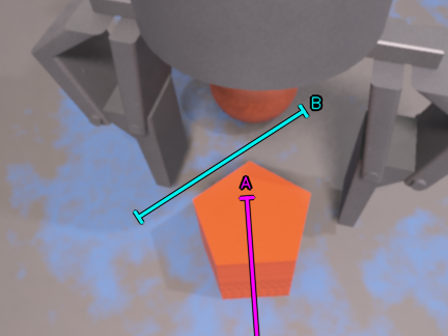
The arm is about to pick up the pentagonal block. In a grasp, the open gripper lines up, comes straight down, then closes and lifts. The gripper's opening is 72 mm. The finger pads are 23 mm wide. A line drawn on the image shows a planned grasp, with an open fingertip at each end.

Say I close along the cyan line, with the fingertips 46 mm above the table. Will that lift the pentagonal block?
No
